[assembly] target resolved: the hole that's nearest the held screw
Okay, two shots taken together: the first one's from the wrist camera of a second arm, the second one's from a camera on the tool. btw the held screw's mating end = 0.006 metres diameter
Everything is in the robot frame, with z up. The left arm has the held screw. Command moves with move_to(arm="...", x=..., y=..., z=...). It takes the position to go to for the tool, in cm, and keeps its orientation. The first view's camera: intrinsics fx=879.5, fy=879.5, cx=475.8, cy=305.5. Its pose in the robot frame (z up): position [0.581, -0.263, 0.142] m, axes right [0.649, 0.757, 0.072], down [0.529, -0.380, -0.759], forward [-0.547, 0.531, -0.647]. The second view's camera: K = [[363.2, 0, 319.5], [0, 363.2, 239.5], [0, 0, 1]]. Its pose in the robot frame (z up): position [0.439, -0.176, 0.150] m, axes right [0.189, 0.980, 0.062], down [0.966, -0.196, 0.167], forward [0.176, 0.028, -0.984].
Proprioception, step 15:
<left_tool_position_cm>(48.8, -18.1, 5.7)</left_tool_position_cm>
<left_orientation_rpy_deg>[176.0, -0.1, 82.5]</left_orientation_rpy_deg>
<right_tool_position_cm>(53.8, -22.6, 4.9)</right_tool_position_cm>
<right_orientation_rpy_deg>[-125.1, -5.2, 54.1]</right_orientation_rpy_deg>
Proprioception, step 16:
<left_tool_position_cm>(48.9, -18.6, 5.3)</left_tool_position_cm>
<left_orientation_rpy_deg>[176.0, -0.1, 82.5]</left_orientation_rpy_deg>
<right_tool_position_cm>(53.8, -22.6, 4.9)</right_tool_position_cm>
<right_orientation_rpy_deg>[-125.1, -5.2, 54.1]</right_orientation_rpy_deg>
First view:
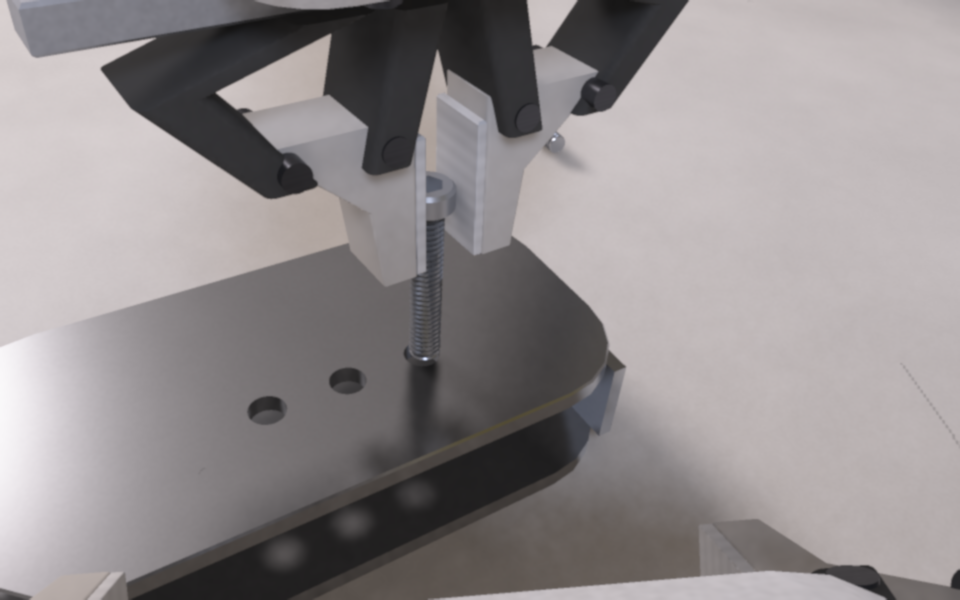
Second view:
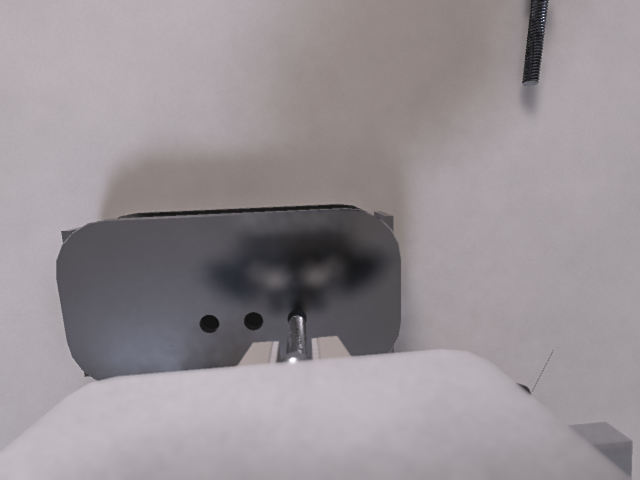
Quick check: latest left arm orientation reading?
[176.0, -0.1, 82.5]

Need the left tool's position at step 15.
(48.8, -18.1, 5.7)
